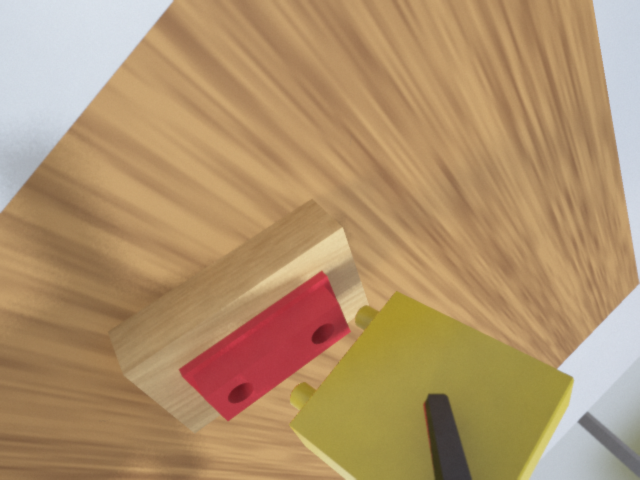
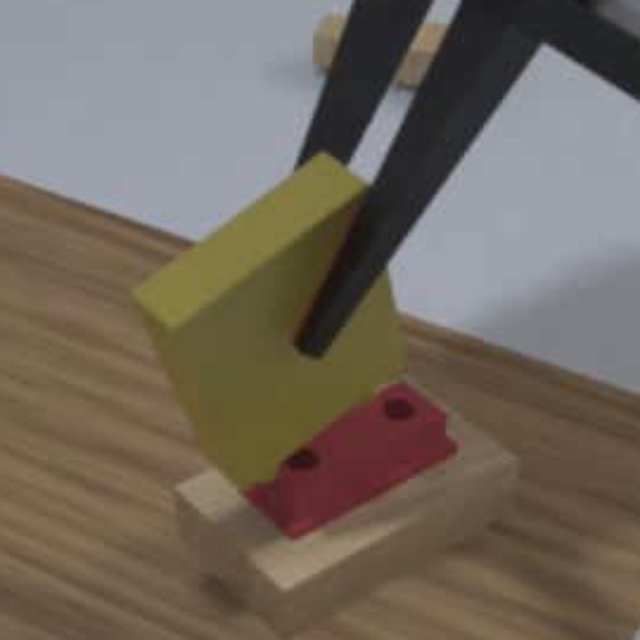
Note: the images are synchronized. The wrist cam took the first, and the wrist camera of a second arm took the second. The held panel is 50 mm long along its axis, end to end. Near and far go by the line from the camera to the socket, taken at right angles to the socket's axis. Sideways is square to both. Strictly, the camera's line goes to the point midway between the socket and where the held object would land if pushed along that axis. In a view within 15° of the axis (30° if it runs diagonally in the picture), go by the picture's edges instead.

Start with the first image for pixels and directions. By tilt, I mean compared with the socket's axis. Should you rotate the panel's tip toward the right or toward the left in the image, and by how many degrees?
Toward the right, 16.9°

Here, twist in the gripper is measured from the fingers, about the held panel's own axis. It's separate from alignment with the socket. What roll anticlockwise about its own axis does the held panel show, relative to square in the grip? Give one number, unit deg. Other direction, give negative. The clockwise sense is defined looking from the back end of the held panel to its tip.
+12.3

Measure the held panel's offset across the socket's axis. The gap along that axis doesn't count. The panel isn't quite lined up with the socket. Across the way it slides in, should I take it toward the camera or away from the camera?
away

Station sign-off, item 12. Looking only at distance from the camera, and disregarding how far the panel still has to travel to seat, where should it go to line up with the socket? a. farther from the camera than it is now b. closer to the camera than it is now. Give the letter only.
a

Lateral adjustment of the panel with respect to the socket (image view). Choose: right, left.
Left

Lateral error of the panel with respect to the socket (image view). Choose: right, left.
Right
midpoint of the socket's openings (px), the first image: (282, 362)
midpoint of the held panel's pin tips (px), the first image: (330, 352)
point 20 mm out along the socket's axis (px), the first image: (323, 423)
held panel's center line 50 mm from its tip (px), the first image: (525, 476)
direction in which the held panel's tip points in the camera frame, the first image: [-0.73, -0.34, 0.59]
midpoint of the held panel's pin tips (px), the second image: (313, 433)
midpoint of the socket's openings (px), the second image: (351, 433)
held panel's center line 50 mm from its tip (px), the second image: (249, 237)
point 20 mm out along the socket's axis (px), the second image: (354, 351)
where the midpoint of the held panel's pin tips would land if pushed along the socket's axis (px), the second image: (313, 460)
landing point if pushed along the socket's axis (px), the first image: (316, 334)
